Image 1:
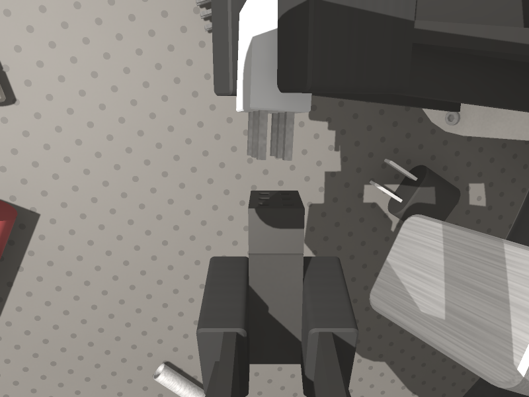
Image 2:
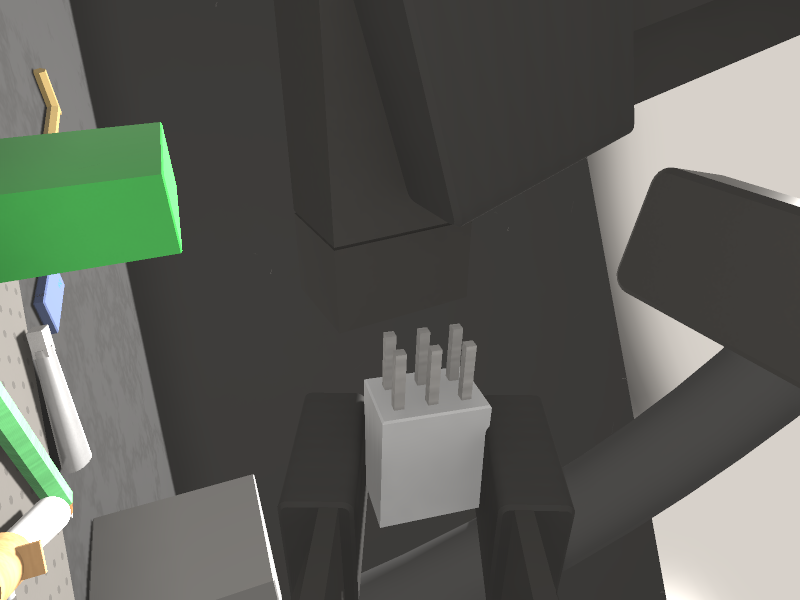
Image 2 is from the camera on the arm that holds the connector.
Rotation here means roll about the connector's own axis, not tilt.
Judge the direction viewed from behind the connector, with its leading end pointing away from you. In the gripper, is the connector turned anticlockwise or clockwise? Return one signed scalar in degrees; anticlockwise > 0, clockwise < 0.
-17
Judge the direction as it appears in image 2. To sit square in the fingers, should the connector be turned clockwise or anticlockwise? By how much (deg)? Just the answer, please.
17° clockwise
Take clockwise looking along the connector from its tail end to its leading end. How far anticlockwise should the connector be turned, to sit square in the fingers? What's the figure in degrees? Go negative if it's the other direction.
17
